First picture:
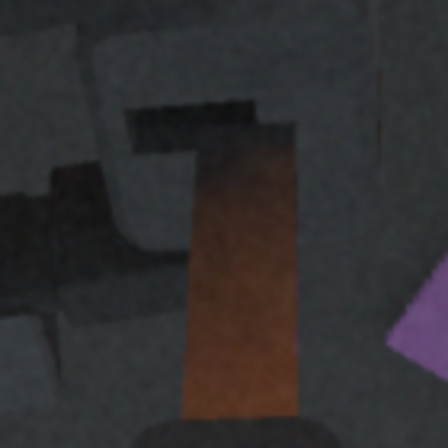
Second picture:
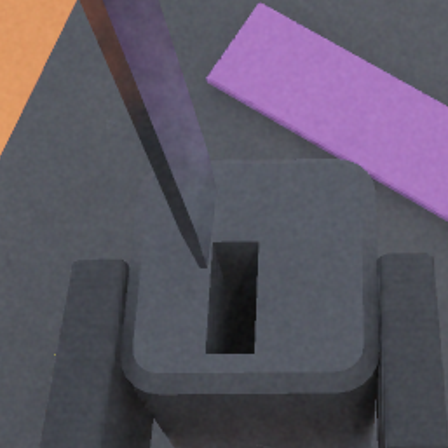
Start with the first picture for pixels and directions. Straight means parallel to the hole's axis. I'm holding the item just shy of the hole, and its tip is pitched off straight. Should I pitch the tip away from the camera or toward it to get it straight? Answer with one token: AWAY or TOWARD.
TOWARD
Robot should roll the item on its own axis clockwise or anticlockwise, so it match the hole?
anticlockwise
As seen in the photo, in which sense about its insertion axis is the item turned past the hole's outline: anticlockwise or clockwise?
clockwise
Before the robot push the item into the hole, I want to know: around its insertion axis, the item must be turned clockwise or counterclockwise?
Counterclockwise
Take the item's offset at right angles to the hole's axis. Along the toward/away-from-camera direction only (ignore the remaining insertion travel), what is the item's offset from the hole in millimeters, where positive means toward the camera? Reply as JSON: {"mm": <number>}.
{"mm": 3.6}
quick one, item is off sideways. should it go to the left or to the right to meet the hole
to the left
